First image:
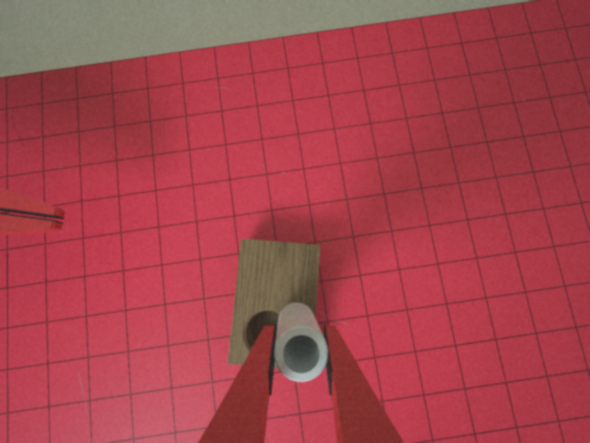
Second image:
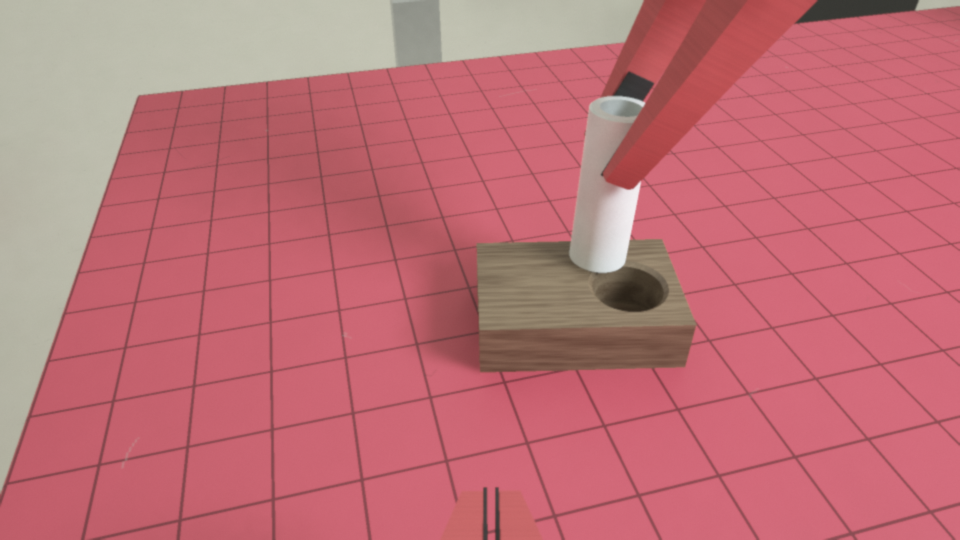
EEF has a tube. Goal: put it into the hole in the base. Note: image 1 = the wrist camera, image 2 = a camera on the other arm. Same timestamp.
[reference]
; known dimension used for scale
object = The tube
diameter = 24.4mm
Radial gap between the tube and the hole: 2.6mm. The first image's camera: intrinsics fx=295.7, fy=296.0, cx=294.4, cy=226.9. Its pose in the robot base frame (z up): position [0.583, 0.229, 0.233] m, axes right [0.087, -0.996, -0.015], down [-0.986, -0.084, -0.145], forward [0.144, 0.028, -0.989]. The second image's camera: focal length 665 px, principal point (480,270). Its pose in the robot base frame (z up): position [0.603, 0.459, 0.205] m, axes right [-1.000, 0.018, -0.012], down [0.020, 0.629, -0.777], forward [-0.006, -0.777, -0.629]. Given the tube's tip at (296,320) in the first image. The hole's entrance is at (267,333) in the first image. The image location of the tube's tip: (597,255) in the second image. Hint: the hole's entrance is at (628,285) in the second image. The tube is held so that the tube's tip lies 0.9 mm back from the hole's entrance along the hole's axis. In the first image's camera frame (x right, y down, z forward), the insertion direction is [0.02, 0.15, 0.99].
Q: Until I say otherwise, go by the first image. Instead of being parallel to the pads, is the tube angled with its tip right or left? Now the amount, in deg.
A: left, 2°
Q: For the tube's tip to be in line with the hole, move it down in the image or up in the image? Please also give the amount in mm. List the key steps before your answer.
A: Tip at (296,320), hole at (267,333)
Gap along the axis ≈ 0.9 mm
Pushed straight in, it lands at (296,320)
Its miss has a component of 12.9 px up in the image
Scale that way ≈ 1.53 px/mm
Offset = 12.9 / 1.53 = 8.4 mm
=> down, 8.4 mm
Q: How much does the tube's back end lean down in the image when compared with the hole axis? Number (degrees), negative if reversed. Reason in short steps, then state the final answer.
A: Tip at (296,320)
50 mm back along its center line: (299,342)
If it were straight, that would be at (295,337)
The difference has a component of 5.0 px down in the image
At about 2.05 px/mm, that's 5.0 / 2.05 = 2.4 mm
Its back end leans asin(2.4 / 50) = 3° that way, so its tip points up in the image
=> 3
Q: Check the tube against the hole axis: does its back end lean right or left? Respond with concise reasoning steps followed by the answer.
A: Tip at (296,320)
50 mm back along its center line: (299,342)
If it were straight, that would be at (295,337)
The difference has a component of 4.2 px right
At about 1.96 px/mm, that's 4.2 / 1.96 = 2.1 mm
Its back end leans asin(2.1 / 50) = 2° that way, so its tip points left
=> right
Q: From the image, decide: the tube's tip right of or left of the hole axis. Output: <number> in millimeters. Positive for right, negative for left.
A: 19.9
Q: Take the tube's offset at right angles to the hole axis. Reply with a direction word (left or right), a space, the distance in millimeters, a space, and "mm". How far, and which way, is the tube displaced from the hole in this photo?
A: right 19.9 mm
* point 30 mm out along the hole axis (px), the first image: (261,344)
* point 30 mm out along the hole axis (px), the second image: (638,226)
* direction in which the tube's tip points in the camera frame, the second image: [-0.03, 0.81, 0.59]
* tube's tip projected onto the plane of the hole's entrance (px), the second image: (597,257)
